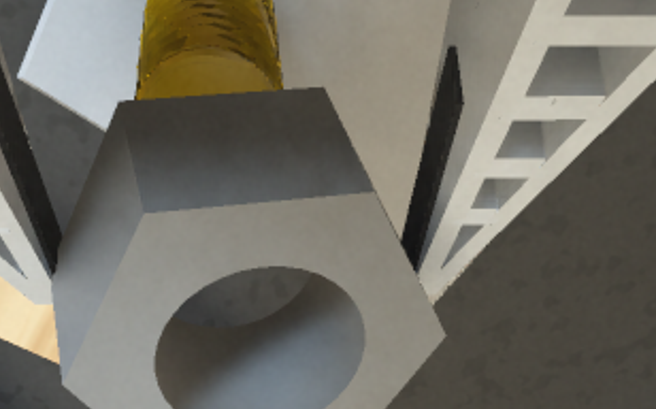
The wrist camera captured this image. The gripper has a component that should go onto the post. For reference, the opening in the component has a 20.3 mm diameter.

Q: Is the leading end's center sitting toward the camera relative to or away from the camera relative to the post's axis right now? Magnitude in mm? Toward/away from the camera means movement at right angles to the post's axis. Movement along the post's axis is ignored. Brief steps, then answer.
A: Leading end at (229, 249), post at (211, 135)
Gap along the axis ≈ 27.2 mm
Pushed straight on, it lands at (225, 130)
Its miss has a component of 5.4 px toward the camera
Scale that way ≈ 8.26 px/mm
Offset = 5.4 / 8.26 = 0.7 mm
Final answer: toward, 0.7 mm
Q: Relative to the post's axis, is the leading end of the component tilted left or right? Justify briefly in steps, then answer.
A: Leading end at (229, 249)
10 mm back along its center line: (247, 311)
If it were straight, that would be at (230, 305)
The difference has a component of 17.2 px right
At about 10.19 px/mm, that's 17.2 / 10.19 = 1.7 mm
Its tail end leans asin(1.7 / 10) = 10° that way, so its leading end points left
Final answer: left
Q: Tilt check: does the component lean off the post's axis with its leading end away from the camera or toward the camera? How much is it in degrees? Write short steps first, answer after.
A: If it were straight, the component would be seen about 31° from end-on
It's seen about 36° from end-on
Its tail end leans 36 - 31 = 5° away from the camera, so its leading end points toward the camera
Final answer: toward, 5 deg
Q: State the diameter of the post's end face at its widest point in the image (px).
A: 153 px
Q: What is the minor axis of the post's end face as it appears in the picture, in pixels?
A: 142 px
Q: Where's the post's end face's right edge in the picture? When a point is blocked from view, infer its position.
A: (283, 138)
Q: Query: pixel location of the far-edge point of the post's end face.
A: (212, 205)
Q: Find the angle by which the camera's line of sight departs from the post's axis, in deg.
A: 24 deg
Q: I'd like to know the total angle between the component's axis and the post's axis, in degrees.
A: 11 deg
